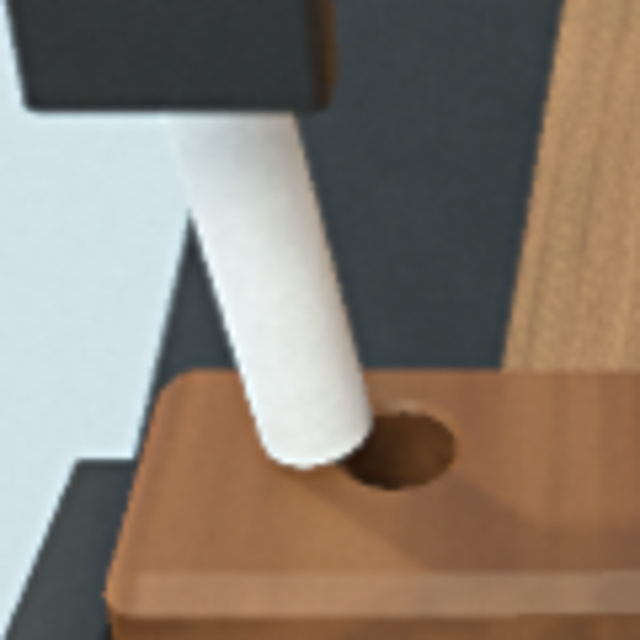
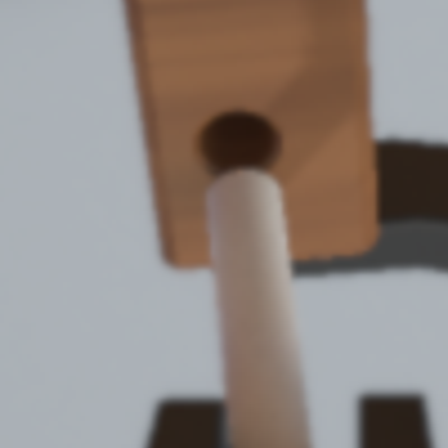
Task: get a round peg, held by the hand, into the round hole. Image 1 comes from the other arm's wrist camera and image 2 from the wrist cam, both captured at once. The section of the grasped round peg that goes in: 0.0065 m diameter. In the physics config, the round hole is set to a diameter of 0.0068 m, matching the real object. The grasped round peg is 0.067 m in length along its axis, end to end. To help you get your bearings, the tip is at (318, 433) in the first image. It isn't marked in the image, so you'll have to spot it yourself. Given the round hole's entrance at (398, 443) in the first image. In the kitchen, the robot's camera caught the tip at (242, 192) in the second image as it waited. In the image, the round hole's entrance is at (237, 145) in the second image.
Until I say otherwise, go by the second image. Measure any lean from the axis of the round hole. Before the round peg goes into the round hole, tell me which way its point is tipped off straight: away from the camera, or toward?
Toward
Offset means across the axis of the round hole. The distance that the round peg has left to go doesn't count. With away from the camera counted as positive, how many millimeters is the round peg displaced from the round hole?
4.6 mm
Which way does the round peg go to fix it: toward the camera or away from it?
Toward the camera, 4.6 mm.
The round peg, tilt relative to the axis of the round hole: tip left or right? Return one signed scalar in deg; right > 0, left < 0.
-1
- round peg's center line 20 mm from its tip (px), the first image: (239, 155)
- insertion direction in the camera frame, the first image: [-0.01, 0.83, 0.56]
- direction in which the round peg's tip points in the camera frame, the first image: [0.12, 0.81, 0.58]
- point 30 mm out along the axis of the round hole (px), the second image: (257, 395)
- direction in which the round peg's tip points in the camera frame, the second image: [-0.14, -0.72, 0.68]
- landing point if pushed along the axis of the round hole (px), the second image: (242, 186)
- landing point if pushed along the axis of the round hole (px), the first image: (320, 443)
